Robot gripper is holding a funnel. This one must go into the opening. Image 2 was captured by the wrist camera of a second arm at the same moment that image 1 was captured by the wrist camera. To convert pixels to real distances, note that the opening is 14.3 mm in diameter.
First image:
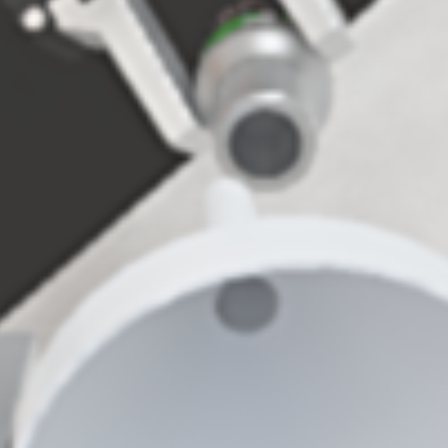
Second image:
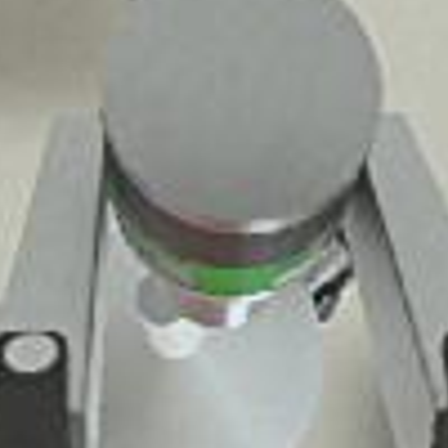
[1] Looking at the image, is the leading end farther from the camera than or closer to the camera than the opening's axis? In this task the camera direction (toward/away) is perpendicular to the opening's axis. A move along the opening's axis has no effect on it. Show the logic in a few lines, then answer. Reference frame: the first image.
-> The first image: leading end at (225, 202), opening at (265, 144)
The second image: leading end at (162, 297), opening at (216, 259)
Let g be the gap along the axis, d the offset away from the first image's camera, and s the offset to the right in the first image
s ≈ -6.7 mm
In the first image it looks 10.1 mm out along the axis: 0.32 g + 0.95 d + 0.05 s = 10.1
In the second image it looks 7.2 mm out along the axis: 0.28 g - 0.64 d - 0.72 s = 7.2
Solving: g = 19.0 mm, d = 4.6 mm
Answer: Farther

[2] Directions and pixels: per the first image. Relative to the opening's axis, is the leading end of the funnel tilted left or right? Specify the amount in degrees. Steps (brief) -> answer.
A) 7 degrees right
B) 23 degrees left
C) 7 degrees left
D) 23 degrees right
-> Leading end at (225, 202)
50 mm back along its center line: (258, 356)
If it were straight, that would be at (213, 342)
The difference has a component of 46.1 px right
At about 7.6 px/mm, that's 46.1 / 7.6 = 6.1 mm
Its tail end leans asin(6.1 / 50) = 7° that way, so its leading end points left
Answer: C

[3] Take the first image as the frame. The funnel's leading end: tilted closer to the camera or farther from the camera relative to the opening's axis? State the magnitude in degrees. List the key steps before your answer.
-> Leading end at (225, 202)
50 mm back along its center line: (258, 356)
If it were straight, that would be at (213, 342)
The difference has a component of 13.4 px farther from the camera
At about 6.91 px/mm, that's 13.4 / 6.91 = 1.9 mm
Its tail end leans asin(1.9 / 50) = 2° that way, so its leading end points closer to the camera
Answer: Closer, 2 degrees
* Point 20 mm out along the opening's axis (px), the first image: (265, 181)
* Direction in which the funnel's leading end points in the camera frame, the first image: [-0.09, -0.27, 0.96]
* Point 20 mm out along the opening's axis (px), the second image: (211, 295)
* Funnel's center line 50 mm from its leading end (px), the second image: (179, 336)
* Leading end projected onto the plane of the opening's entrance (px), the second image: (163, 263)
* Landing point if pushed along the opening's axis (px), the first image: (228, 166)
